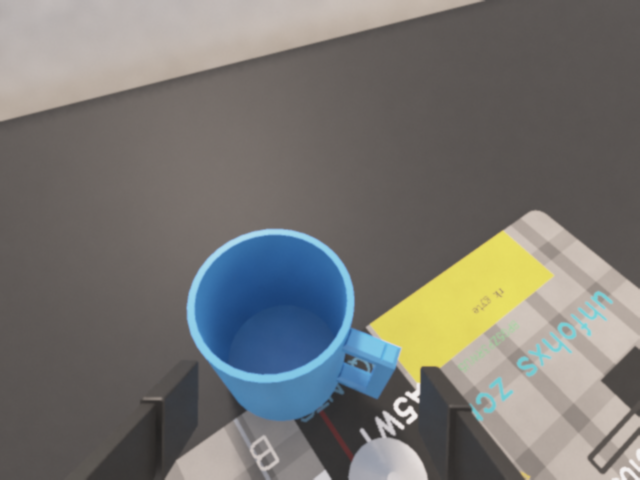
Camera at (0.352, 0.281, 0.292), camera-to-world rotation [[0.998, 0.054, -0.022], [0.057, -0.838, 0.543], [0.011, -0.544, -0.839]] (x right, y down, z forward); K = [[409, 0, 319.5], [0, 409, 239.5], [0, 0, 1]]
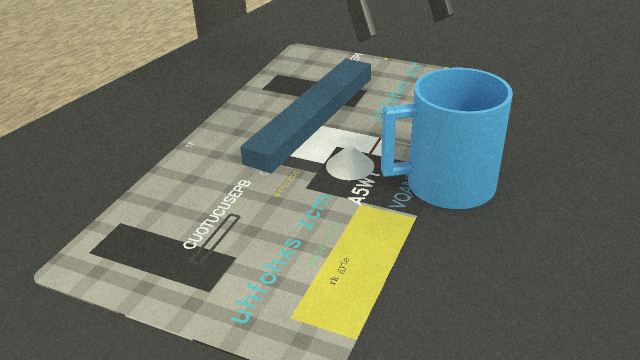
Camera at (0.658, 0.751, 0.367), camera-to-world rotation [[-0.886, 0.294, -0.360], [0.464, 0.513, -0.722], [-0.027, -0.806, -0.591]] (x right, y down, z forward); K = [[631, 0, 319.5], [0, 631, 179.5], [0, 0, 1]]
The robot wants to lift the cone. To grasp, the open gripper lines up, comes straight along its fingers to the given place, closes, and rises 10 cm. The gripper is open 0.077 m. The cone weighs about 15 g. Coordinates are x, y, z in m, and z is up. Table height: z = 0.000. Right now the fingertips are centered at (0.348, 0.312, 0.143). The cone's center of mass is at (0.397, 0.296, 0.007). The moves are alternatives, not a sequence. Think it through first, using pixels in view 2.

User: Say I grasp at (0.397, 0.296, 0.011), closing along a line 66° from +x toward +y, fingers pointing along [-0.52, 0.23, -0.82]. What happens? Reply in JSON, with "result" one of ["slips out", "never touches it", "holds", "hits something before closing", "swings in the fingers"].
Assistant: Open fingertips: (346, 136) and (354, 179)
Their height above the table: 0.011 m
Way in: clear.
The fingers overlap it by 0.011 m from their tips.
They meet a corner or a slope.
That's too steep for friction to hold.
Answer: {"result": "slips out"}

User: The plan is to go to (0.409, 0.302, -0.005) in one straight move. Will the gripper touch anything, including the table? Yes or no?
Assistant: Path of the gripper's tip: (407, 28) to (342, 176)
Height above the table: 0.143 m to -0.005 m
After 0.148 m, a finger hits the table at (307, 179).
Answer: Yes

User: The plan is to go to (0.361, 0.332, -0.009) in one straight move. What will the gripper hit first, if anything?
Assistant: Path of the gripper's tip: (407, 28) to (399, 180)
Height above the table: 0.143 m to -0.009 m
After 0.059 m, a finger hits the mug at (444, 78).
Answer: The mug
